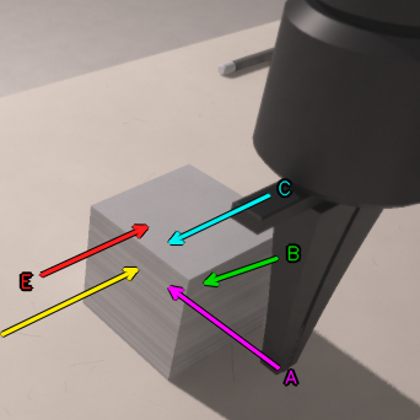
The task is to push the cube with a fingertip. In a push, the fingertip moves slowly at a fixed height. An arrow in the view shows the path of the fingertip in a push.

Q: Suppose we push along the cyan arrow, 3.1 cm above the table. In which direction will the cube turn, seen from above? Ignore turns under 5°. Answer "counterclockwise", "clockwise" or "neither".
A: counterclockwise
